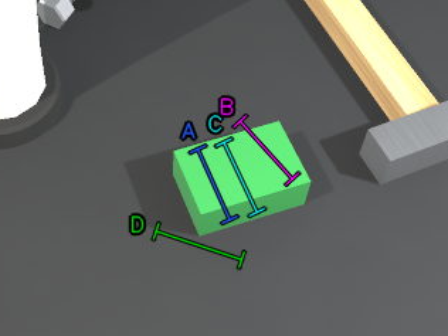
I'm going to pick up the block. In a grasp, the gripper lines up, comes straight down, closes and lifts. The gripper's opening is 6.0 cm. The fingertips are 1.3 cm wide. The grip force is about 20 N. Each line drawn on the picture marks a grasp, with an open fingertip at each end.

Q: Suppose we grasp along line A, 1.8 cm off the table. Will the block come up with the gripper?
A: Yes.
